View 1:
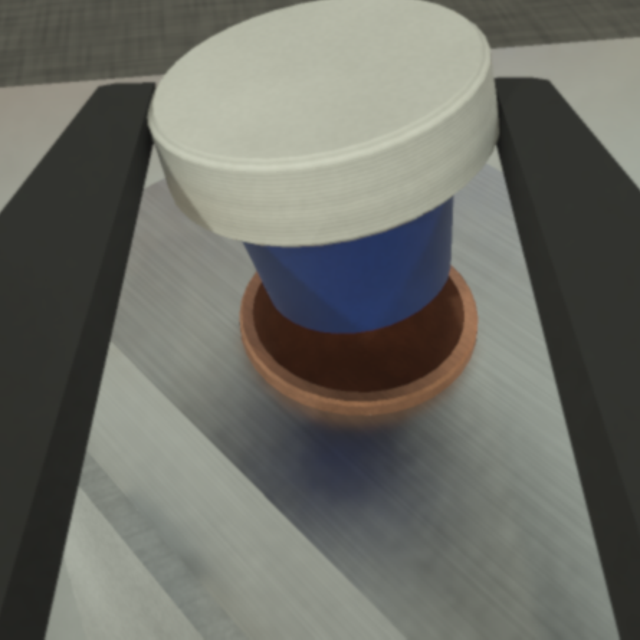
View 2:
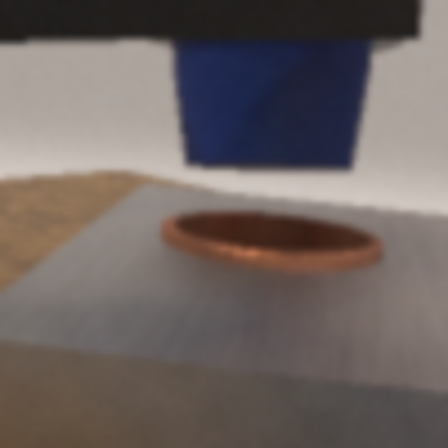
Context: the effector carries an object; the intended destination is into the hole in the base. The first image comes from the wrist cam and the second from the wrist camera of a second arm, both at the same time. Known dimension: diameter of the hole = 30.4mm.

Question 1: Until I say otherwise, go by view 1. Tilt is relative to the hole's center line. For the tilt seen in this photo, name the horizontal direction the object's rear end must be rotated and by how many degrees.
Right, 10°
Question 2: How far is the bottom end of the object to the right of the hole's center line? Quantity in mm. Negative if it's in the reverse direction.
0.0
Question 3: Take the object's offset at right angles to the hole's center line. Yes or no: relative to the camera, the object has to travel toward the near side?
No
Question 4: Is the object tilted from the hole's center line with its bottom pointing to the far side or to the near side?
near side
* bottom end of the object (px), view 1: (358, 267)
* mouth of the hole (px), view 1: (358, 307)
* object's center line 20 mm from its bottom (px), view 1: (331, 144)
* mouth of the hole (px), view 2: (273, 231)
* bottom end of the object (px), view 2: (268, 168)
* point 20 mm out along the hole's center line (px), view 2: (285, 100)
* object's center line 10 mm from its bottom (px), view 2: (270, 102)
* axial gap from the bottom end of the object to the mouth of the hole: 9.7 mm
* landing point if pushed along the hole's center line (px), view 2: (262, 231)
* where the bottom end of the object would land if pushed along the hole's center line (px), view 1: (357, 317)
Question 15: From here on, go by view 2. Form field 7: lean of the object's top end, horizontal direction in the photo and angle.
Left, 4°
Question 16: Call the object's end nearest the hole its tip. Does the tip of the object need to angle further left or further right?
Further left
